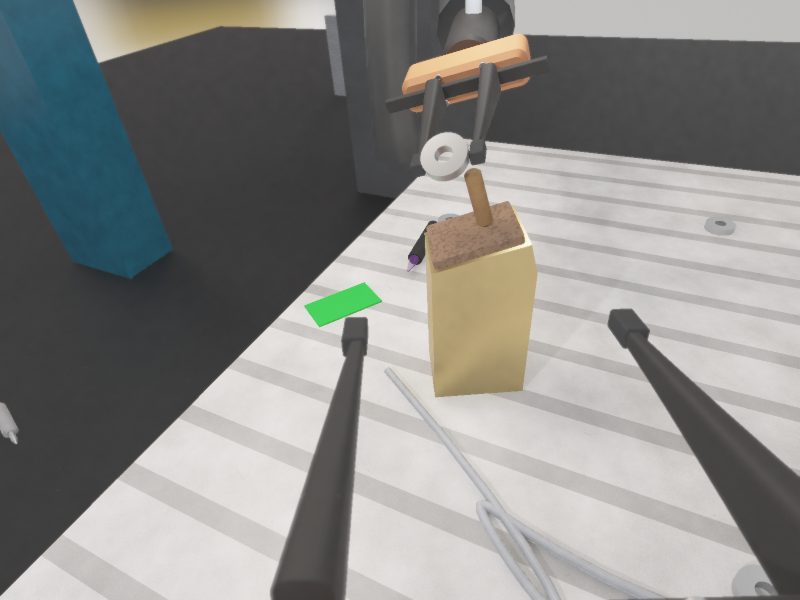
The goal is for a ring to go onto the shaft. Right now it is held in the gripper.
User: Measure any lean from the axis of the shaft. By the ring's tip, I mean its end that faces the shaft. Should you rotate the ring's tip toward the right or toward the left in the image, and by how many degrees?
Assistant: Toward the left, 5°

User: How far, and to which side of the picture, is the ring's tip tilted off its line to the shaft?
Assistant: 5° to the right

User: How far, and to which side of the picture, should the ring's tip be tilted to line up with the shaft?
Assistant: 5° to the left

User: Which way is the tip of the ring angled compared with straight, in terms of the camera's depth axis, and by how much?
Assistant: Away from the camera, 33°

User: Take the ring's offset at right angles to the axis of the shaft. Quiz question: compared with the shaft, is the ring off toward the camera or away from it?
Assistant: Away from it

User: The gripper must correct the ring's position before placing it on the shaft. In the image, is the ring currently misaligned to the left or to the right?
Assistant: To the left
